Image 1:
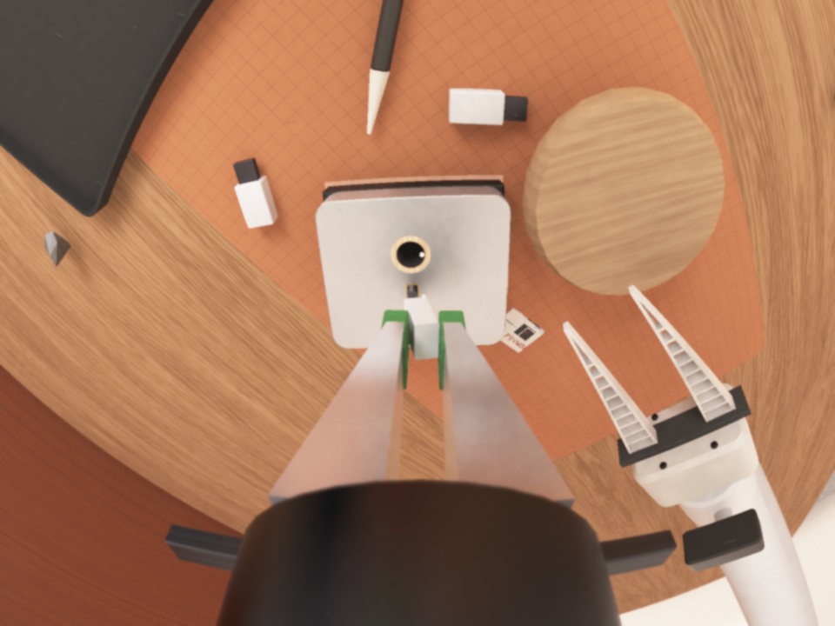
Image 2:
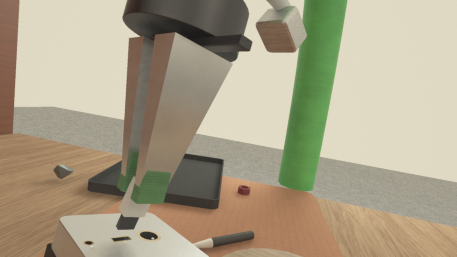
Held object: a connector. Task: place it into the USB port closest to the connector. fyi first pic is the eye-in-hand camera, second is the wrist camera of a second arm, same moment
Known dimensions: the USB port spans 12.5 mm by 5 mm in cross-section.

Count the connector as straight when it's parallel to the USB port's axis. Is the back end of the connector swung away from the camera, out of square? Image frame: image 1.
No
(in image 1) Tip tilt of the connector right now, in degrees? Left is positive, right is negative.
+11°
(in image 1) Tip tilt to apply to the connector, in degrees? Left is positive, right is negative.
-11°
